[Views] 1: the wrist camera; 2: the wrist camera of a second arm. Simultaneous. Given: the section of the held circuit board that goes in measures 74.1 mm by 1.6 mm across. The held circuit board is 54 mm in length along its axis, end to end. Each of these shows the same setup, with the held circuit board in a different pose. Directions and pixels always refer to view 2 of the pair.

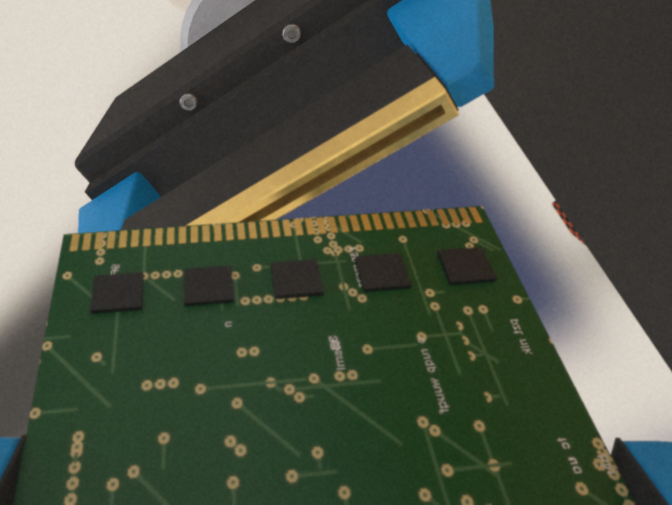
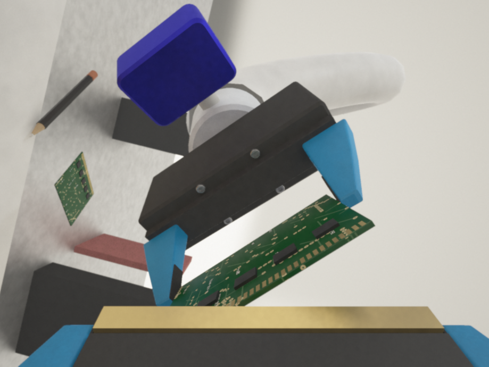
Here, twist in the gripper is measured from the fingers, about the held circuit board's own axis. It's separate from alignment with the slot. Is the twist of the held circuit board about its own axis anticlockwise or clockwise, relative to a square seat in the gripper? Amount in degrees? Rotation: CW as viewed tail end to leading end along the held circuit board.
1° clockwise
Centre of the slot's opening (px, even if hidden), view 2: [265, 313]

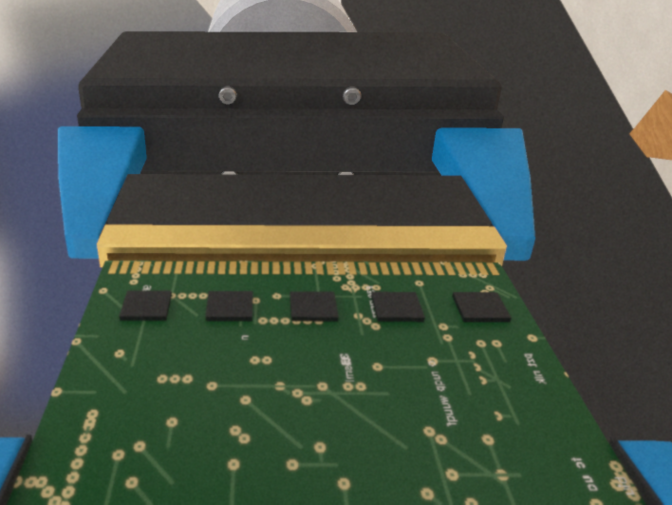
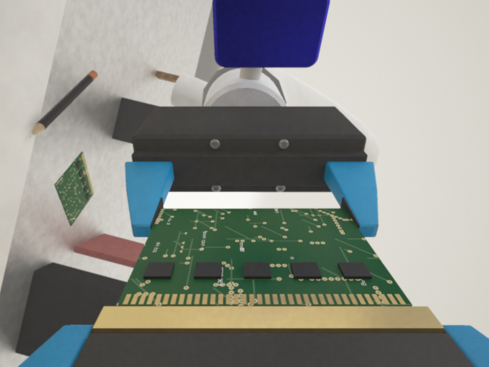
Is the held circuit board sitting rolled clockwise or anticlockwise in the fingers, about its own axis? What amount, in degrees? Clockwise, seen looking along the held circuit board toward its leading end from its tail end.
0°
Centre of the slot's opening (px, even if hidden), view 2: [265, 313]

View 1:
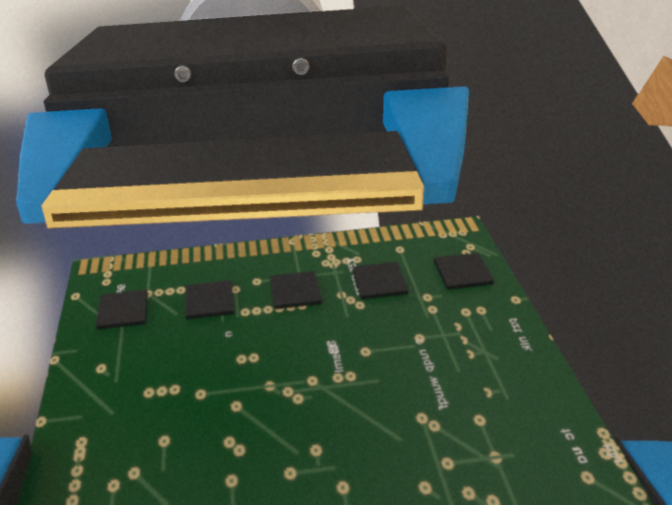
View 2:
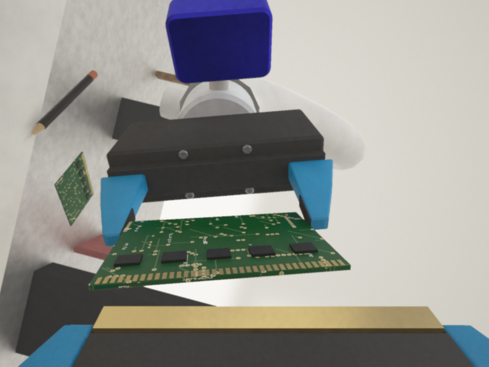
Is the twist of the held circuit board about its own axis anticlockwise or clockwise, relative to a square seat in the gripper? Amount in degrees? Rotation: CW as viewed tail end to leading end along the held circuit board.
3° anticlockwise
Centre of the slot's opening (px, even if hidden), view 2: [265, 313]

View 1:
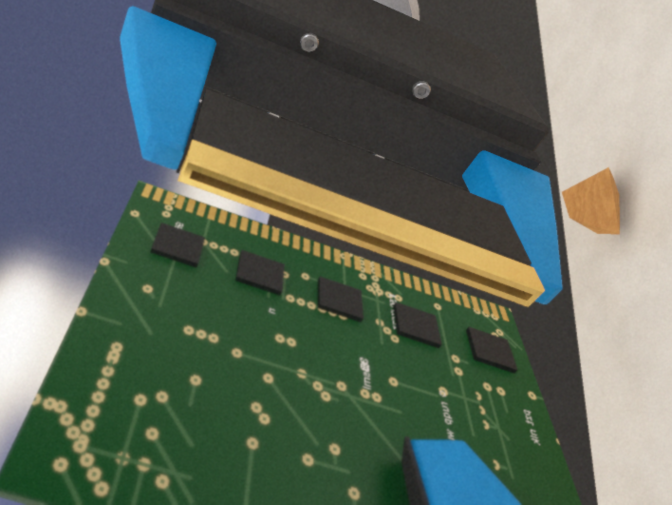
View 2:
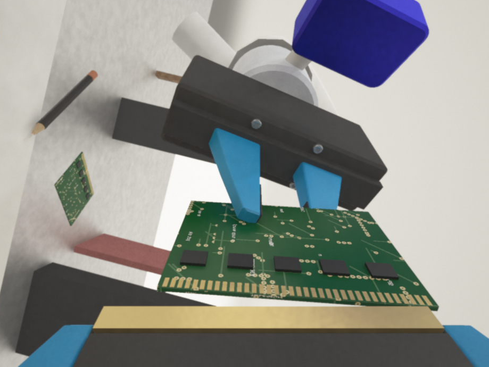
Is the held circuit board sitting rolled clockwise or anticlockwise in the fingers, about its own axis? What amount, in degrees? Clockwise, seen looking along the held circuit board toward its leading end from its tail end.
20° clockwise
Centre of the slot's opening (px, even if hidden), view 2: [265, 313]

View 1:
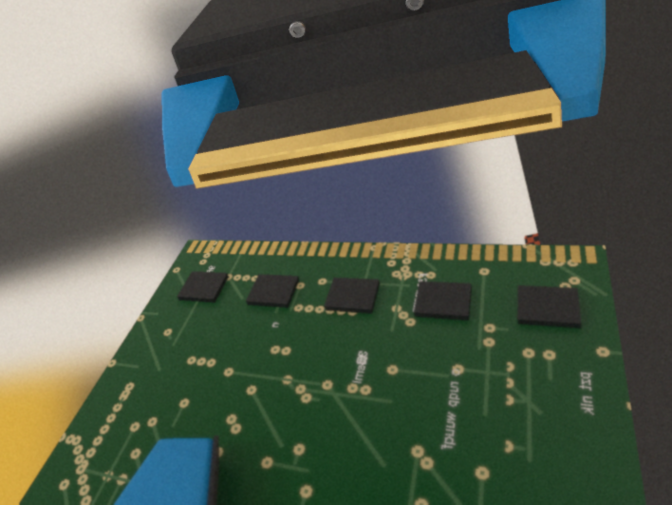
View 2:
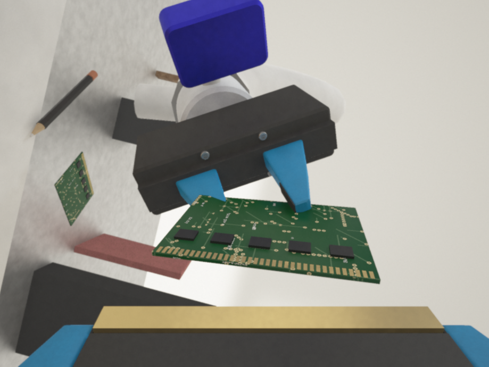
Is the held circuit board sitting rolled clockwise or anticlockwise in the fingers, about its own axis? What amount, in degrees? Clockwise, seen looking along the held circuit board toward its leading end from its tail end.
18° anticlockwise
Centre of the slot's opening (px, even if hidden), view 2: [265, 313]
